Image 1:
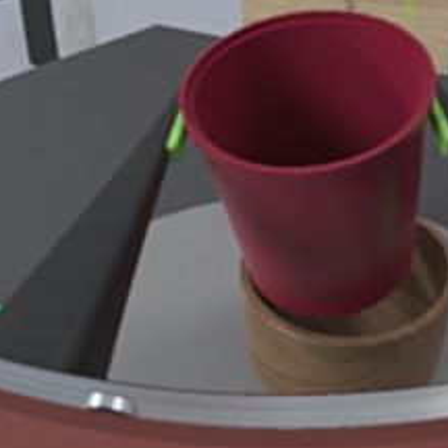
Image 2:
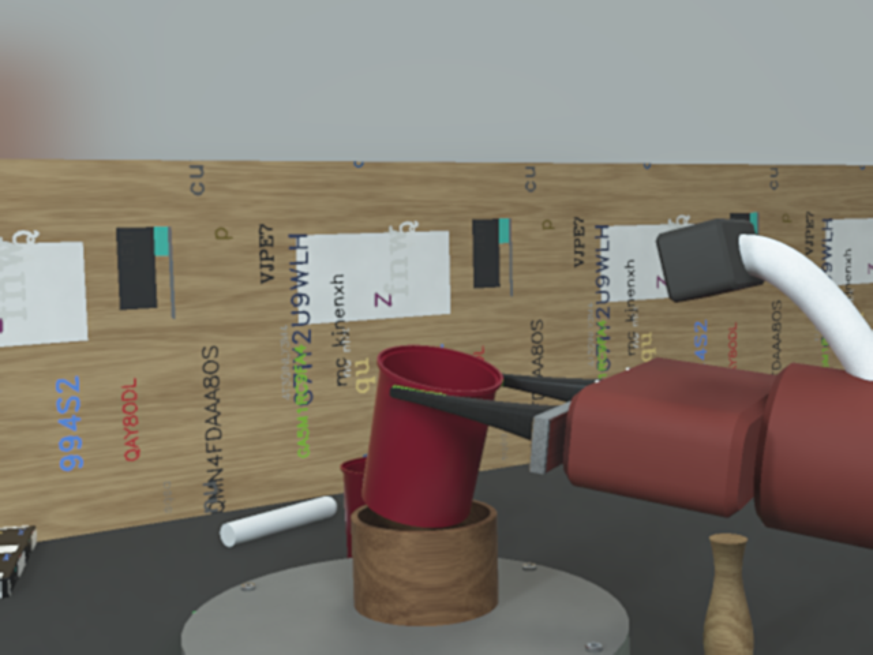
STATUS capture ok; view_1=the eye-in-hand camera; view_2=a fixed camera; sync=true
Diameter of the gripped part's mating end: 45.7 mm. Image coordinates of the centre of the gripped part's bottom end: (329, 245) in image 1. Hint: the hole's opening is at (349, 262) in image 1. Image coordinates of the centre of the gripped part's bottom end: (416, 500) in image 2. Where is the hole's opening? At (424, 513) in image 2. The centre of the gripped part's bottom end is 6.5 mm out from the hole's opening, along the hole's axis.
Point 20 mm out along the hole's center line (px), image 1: (351, 206)
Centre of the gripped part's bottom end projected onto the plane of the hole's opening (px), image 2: (416, 516)
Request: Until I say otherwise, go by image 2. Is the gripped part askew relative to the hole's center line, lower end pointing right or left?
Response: Left
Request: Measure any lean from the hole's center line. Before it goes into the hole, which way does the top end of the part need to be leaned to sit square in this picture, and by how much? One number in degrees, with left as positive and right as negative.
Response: 11°
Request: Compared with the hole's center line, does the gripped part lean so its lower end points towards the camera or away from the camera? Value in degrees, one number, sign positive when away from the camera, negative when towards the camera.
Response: 12
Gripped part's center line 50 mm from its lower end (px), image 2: (436, 389)
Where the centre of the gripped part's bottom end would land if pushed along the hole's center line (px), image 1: (329, 262)
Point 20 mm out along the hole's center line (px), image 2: (422, 466)
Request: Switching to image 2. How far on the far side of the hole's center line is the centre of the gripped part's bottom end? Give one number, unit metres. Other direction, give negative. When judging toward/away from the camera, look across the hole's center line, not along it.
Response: -0.005
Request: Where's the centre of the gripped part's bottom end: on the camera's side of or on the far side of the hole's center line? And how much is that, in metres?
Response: Camera's side, 0.005 m
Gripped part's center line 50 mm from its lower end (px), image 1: (310, 111)
